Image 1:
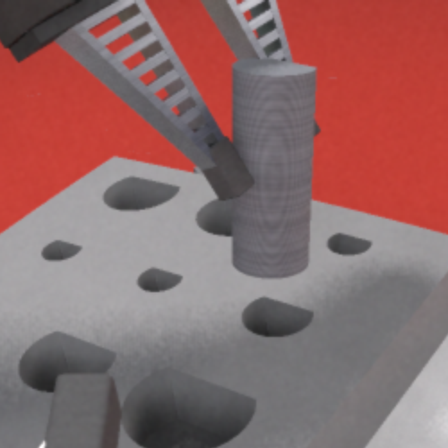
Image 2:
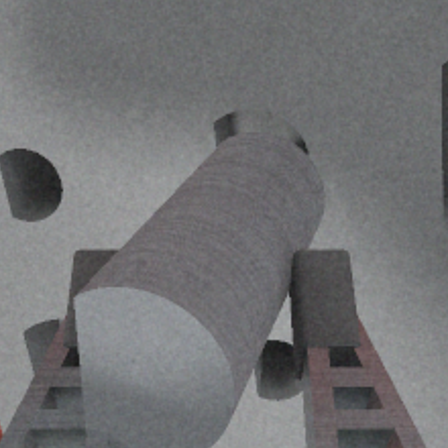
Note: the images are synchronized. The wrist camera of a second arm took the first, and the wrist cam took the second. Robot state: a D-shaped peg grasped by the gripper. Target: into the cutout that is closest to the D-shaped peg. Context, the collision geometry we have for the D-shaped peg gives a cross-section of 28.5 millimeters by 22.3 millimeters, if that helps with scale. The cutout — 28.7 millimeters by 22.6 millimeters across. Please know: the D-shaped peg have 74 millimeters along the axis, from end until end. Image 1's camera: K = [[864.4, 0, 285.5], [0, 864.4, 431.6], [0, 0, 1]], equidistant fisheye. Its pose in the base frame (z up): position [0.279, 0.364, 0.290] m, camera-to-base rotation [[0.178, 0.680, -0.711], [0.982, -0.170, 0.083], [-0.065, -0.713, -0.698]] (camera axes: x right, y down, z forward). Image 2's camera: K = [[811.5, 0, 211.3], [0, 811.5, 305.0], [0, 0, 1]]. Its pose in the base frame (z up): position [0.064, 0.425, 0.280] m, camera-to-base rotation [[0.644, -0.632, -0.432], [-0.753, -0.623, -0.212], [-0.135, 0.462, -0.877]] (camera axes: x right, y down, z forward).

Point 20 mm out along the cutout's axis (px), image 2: (243, 194)
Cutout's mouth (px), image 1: (277, 314)
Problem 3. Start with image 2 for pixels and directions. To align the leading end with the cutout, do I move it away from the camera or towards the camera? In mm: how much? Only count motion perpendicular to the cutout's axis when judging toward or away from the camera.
Away, 3.5 mm
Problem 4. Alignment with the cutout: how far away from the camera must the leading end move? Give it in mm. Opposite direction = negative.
3.5
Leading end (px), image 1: (270, 261)
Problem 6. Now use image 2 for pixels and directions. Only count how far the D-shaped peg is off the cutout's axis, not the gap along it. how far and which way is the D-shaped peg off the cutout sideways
3.4 mm right
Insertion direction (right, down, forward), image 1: [0.07, 0.71, 0.70]
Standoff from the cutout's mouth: 28.6 mm
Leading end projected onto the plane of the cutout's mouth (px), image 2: (268, 156)
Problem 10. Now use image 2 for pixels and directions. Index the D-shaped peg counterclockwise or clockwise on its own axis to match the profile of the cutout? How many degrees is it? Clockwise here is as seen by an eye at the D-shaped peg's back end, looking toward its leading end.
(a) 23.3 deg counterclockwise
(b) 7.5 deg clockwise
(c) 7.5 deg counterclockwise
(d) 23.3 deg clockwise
c
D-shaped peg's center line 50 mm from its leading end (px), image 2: (188, 300)
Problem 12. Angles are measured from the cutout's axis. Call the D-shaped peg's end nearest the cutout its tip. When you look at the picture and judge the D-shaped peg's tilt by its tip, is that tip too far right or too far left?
The tip is too far right.
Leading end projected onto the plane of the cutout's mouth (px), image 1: (276, 322)
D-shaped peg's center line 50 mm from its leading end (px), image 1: (272, 133)
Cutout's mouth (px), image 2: (251, 166)
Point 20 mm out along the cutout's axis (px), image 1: (273, 273)
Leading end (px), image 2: (259, 197)
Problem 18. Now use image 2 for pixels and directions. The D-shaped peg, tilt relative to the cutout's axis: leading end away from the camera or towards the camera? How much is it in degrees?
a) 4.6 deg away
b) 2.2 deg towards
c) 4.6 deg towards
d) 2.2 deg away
b
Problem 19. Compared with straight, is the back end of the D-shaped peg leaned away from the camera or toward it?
Away from the camera
